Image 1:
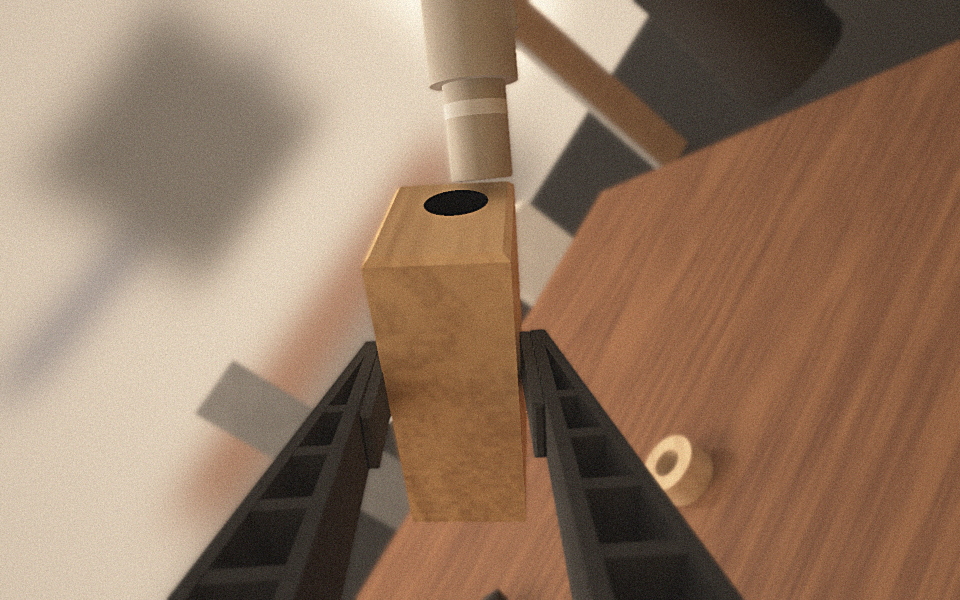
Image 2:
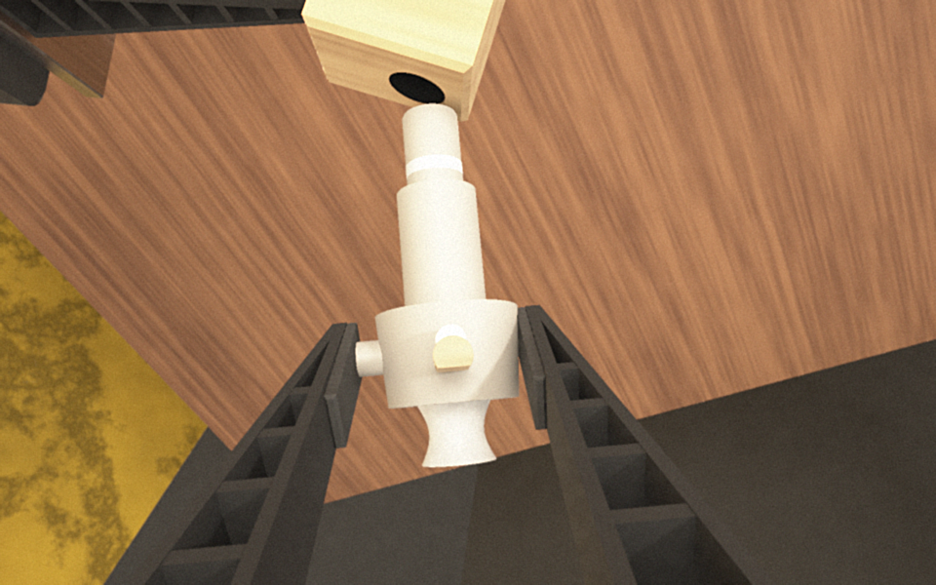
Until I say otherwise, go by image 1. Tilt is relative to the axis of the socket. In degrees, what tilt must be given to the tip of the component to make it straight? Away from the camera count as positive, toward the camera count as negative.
+22°
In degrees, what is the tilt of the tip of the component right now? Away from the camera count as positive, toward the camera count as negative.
-22°
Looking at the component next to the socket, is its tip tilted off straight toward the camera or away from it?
Its tip is tilted off toward the camera.
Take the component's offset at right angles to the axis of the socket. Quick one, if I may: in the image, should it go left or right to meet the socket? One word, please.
left
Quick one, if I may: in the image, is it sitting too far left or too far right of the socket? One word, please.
right
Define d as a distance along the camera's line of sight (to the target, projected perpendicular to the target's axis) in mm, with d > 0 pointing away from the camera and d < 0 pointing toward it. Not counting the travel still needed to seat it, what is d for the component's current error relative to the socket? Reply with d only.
2.5
